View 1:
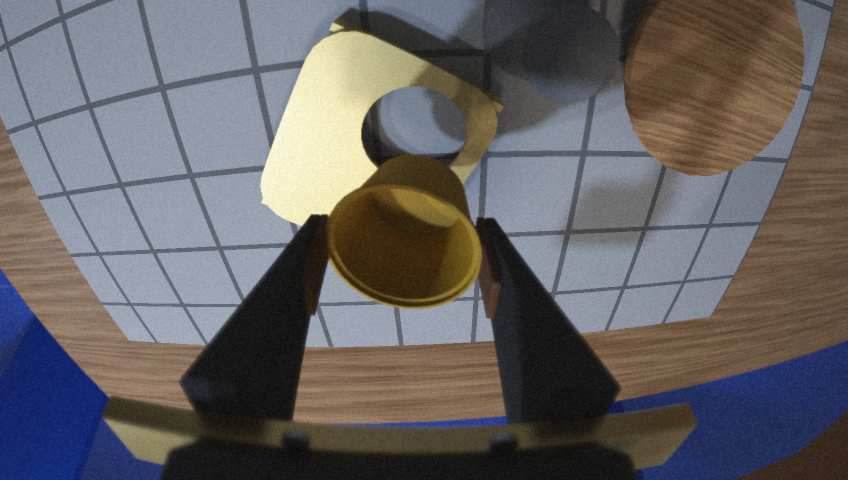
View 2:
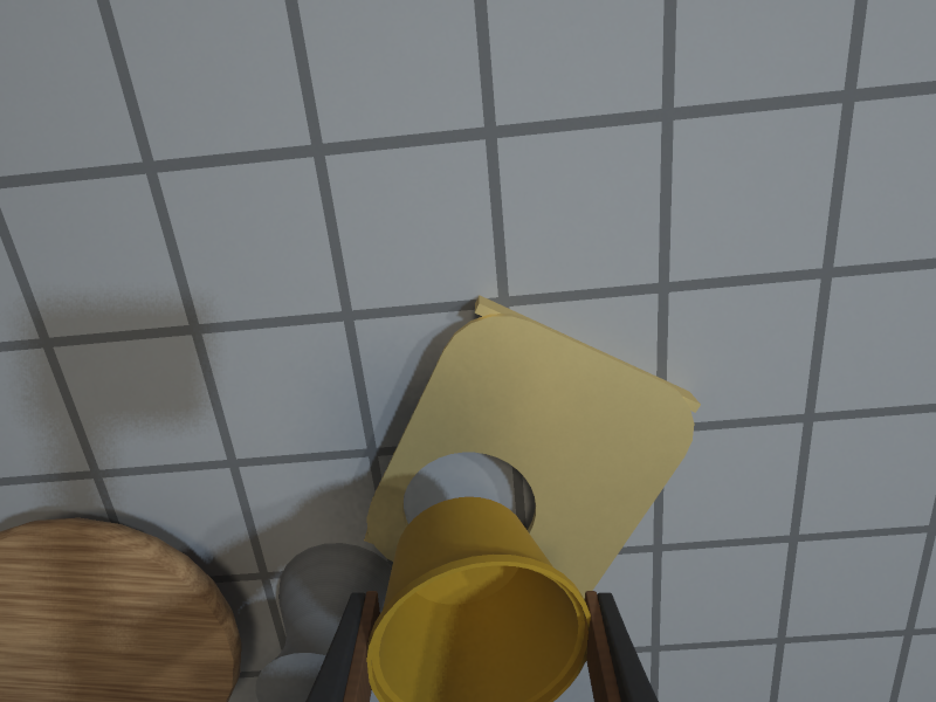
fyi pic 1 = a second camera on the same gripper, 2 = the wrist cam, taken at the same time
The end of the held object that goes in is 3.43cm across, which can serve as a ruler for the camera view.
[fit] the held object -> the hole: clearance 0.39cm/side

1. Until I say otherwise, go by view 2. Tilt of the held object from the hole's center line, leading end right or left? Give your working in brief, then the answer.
Leading end at (462, 552)
30 mm back along its center line: (482, 651)
If it were straight, that would be at (458, 652)
The difference has a component of 24.4 px right
At about 4.81 px/mm, that's 24.4 / 4.81 = 5.1 mm
Its tail end leans asin(5.1 / 30) = 10° that way, so its leading end points left
Answer: left

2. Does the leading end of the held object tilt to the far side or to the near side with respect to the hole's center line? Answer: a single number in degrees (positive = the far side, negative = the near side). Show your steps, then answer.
If it were straight, the held object would be seen about 40° from end-on
It's seen about 41° from end-on
Its tail end leans 41 - 40 = 1° to the far side, so its leading end points to the near side
Answer: -1

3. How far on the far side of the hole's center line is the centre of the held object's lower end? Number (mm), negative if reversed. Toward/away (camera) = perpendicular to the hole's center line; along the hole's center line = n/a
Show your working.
View 2: leading end at (462, 552), hole at (469, 510)
View 1: leading end at (416, 197), hole at (413, 136)
Let g be the gap along the axis, d the offset away from view 2's camera, and s the offset to the right in view 2
s ≈ -1.5 mm
In view 2 it looks 10.5 mm out along the axis: 0.59 g + 0.81 d + 0.01 s = 10.5
In view 1 it looks 21.5 mm out along the axis: 0.44 g - 0.89 d - 0.08 s = 21.5
Solving: g = 30.3 mm, d = -9.1 mm
Answer: -9.1

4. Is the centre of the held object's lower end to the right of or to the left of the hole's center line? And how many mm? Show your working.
Leading end at (462, 552), hole at (469, 510)
Gap along the axis ≈ 30.1 mm
Pushed straight in, it lands at (465, 486)
Its miss has a component of 4.9 px left
Scale that way ≈ 3.2 px/mm
Offset = 4.9 / 3.2 = 1.5 mm
Answer: left, 1.5 mm

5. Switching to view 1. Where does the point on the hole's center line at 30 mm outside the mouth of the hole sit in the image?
(414, 175)

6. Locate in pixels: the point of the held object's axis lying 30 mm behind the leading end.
(401, 253)

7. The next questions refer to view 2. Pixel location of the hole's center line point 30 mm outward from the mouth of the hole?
(467, 580)

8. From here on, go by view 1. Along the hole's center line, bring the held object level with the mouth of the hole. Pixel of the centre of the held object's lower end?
(415, 156)

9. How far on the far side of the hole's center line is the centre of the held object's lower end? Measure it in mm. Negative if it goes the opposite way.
9.2

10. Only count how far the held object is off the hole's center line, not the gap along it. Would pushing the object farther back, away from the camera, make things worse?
Yes
